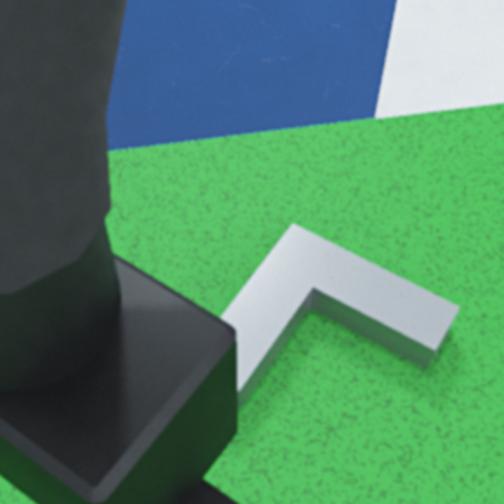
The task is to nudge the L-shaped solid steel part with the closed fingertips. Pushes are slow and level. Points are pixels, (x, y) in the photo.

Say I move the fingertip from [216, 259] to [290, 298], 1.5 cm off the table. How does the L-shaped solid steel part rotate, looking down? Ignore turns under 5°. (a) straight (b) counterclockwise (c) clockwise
a
